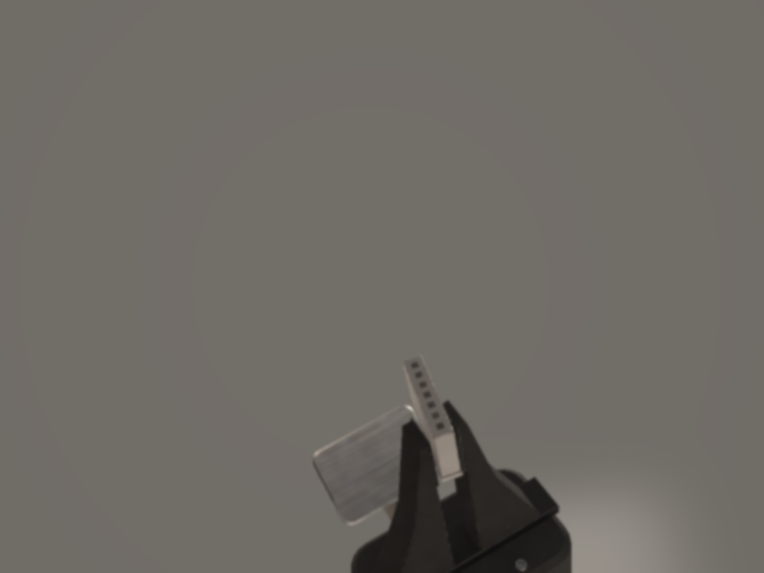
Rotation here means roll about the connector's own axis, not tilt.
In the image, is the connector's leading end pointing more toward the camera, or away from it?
Toward
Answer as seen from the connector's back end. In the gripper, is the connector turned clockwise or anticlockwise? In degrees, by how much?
12.1 deg anticlockwise
